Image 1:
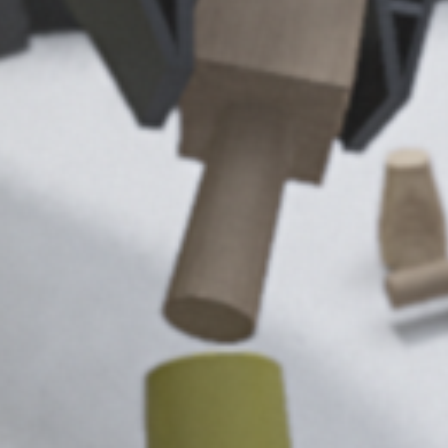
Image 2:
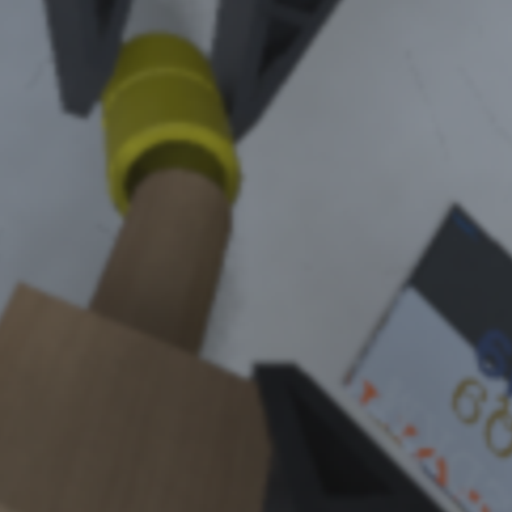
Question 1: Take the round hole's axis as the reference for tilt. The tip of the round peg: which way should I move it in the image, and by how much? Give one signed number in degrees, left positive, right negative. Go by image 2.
18°
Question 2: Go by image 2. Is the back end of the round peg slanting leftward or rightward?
It slants leftward.
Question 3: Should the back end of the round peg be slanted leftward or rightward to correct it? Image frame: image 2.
It should be slanted rightward.
